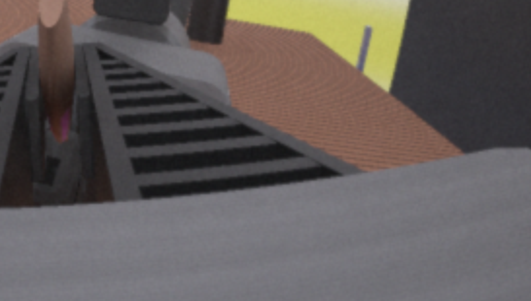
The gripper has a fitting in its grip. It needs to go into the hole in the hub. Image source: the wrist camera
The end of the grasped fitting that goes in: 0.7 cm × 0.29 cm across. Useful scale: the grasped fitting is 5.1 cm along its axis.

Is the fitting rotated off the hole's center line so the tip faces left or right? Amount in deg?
1 degree right
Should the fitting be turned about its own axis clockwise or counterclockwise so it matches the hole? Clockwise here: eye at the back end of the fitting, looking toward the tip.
Clockwise
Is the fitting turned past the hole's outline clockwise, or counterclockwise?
counterclockwise
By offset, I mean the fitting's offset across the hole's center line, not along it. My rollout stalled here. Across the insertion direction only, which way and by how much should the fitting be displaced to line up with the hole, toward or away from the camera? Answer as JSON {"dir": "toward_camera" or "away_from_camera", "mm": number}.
{"dir": "toward_camera", "mm": 4.7}
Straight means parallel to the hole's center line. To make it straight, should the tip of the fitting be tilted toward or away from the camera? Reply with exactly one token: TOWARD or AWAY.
TOWARD
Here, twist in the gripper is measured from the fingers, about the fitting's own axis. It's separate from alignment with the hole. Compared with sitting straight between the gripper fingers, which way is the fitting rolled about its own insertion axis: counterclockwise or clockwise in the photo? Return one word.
clockwise
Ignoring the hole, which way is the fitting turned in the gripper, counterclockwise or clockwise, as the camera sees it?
It's turned clockwise in the gripper.
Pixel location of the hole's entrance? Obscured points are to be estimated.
(49, 170)
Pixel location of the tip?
(62, 129)
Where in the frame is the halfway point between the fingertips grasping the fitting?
(59, 80)
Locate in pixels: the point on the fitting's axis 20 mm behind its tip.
(59, 89)
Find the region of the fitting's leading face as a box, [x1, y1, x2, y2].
[57, 118, 68, 140]
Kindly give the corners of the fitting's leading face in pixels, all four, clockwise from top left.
(59, 118), (68, 119), (66, 140), (57, 140)
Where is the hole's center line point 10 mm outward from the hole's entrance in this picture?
(47, 151)
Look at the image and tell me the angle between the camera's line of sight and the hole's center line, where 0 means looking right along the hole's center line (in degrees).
28
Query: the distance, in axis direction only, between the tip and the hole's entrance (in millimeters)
11.6
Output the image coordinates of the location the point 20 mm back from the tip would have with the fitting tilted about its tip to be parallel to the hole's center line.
(60, 80)
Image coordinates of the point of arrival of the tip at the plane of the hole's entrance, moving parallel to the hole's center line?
(64, 153)
